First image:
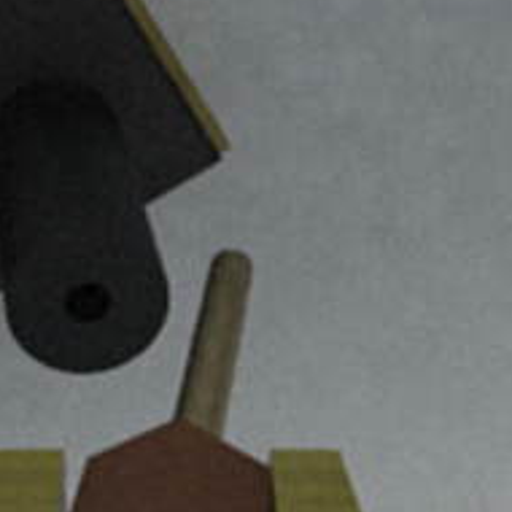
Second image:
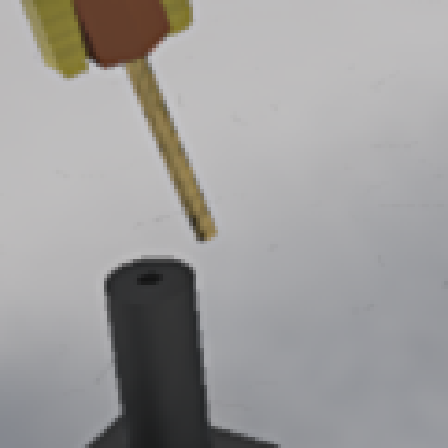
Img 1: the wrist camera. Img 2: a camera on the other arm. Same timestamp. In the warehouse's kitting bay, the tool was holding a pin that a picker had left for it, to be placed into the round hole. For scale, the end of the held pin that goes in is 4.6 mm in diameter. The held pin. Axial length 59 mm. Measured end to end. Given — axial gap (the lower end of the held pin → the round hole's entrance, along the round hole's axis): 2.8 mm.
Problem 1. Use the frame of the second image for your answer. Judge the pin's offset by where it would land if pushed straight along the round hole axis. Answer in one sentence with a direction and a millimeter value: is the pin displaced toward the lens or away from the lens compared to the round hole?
It is displaced 10 mm away from the lens.
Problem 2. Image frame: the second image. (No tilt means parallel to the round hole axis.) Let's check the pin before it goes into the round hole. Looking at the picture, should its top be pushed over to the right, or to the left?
Right
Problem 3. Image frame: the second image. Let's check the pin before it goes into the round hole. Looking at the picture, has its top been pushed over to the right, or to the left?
Left
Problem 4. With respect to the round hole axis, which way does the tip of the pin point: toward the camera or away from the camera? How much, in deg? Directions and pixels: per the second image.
away, 4.8°
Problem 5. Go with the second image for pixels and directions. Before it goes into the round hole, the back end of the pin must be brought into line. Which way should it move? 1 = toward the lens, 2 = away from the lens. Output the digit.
2
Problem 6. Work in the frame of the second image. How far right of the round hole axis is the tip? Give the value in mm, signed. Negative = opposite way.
12
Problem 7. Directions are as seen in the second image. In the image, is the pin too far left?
No
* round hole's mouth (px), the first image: [87, 303]
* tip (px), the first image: [231, 268]
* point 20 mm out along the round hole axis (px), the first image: [109, 404]
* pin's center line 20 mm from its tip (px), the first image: [211, 362]
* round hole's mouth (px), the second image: [149, 279]
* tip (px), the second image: [206, 234]
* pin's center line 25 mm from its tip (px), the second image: [162, 128]
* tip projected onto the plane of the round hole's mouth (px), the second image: [207, 247]
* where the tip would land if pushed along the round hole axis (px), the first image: [226, 256]
